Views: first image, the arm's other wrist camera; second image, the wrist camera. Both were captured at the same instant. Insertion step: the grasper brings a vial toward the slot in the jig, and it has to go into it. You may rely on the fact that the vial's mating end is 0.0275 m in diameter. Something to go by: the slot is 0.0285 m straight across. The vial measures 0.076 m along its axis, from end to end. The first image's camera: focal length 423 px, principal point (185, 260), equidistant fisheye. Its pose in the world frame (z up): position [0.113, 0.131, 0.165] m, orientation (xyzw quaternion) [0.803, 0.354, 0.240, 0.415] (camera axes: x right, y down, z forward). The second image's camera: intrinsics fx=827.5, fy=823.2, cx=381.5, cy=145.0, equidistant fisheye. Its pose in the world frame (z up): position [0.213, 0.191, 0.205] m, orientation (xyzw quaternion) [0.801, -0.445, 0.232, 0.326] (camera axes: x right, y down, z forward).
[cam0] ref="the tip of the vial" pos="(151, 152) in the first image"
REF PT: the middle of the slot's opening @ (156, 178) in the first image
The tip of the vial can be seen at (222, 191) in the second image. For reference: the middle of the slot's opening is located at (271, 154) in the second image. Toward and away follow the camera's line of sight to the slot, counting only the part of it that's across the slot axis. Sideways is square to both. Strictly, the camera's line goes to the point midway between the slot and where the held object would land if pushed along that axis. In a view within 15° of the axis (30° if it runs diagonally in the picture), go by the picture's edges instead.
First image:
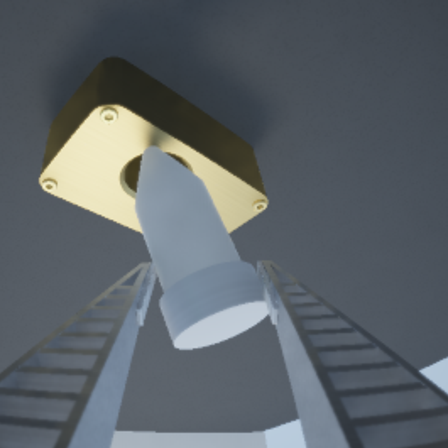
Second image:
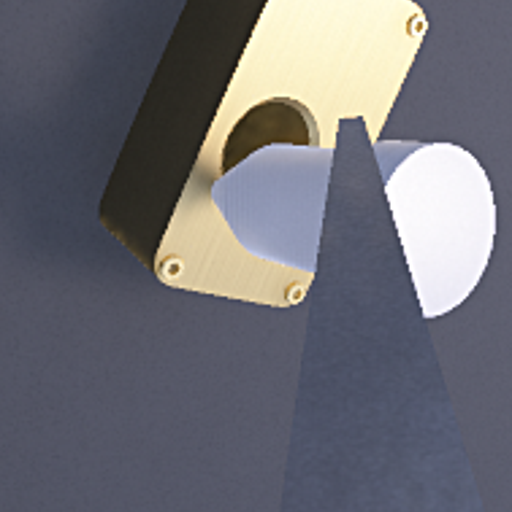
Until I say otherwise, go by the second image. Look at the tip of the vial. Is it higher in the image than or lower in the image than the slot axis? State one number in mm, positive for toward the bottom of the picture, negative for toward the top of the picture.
15.2

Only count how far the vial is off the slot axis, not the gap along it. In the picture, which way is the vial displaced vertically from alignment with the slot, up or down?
Down

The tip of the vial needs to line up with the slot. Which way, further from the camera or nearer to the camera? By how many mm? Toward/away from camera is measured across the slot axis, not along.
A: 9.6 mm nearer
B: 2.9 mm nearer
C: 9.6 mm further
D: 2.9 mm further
C

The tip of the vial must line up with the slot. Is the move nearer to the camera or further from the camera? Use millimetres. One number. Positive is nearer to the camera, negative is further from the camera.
-9.6

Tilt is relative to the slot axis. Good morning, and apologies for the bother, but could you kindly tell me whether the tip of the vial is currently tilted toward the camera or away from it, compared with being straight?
Away

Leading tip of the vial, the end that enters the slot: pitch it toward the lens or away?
Toward the lens

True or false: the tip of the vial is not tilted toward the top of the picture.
True
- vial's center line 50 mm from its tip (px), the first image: (194, 257)
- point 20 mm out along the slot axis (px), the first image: (159, 214)
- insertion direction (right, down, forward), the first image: [-0.09, -0.84, 0.54]
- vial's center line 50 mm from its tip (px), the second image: (347, 215)
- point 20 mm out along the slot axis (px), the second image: (316, 180)
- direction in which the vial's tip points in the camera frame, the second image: [-0.68, -0.05, 0.73]
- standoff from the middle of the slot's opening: 2.4 mm
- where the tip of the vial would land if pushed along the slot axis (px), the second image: (217, 188)
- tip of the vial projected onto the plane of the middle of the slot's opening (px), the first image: (150, 148)

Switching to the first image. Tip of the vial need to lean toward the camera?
No

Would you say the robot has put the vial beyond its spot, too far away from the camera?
No

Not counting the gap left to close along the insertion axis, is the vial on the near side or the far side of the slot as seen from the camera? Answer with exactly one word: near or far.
near
